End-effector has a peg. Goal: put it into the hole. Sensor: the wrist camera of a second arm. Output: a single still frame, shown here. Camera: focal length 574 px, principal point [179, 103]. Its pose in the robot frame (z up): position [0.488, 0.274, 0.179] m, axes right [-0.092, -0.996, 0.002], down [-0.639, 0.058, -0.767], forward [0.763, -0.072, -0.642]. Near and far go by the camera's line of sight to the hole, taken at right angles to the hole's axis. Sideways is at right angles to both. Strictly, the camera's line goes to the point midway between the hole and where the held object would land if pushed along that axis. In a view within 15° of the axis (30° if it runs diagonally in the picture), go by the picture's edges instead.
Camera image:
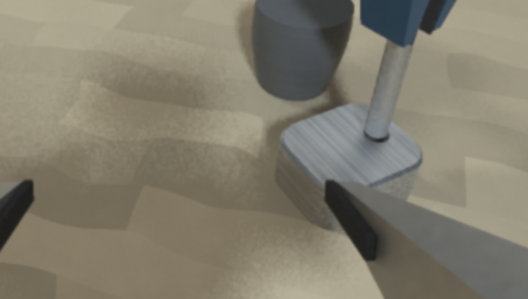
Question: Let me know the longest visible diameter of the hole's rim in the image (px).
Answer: 25 px

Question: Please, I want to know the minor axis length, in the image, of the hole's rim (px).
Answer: 15 px

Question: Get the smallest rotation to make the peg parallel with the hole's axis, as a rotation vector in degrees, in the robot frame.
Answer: [2, 1, 0]

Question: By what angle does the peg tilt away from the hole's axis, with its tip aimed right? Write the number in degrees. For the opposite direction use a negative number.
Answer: +1

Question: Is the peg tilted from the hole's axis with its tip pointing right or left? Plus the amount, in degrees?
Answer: Right, 1 degree

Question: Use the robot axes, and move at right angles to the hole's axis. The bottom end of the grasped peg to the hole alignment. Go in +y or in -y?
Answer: -y

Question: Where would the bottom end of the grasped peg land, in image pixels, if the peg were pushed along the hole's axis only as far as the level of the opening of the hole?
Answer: [374, 134]

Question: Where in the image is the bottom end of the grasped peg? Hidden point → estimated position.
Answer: [375, 129]

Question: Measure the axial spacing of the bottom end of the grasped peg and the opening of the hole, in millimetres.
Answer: 2.7 mm

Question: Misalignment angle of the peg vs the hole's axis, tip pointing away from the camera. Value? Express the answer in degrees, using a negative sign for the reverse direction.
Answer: +2

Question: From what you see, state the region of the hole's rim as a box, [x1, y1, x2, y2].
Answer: [364, 125, 388, 141]

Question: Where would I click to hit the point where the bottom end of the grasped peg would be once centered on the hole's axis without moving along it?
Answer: [377, 128]

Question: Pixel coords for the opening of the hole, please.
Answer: [376, 133]
